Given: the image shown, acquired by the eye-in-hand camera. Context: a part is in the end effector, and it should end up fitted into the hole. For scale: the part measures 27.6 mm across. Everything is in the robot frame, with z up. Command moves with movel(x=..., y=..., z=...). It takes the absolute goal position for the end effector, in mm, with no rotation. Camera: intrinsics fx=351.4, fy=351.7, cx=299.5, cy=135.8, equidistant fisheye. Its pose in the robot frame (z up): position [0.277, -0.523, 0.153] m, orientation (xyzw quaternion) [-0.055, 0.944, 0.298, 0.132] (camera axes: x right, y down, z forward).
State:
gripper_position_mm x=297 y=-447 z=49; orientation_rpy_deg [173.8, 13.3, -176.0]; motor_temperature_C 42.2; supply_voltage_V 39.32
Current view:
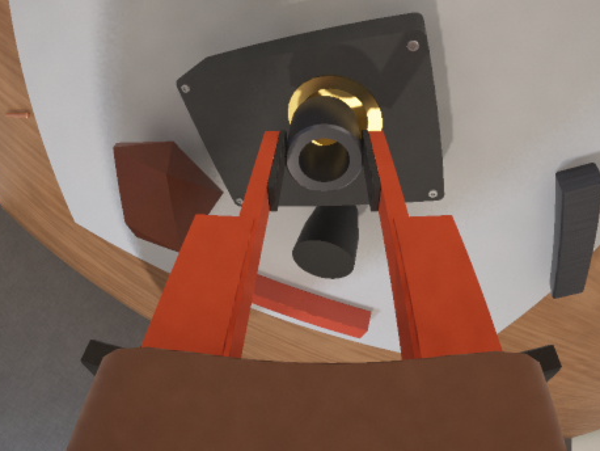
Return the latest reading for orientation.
[173.8, 13.3, -176.0]
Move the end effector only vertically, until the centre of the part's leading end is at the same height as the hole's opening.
movel(x=297, y=-447, z=44)
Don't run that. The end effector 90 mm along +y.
movel(x=297, y=-357, z=49)
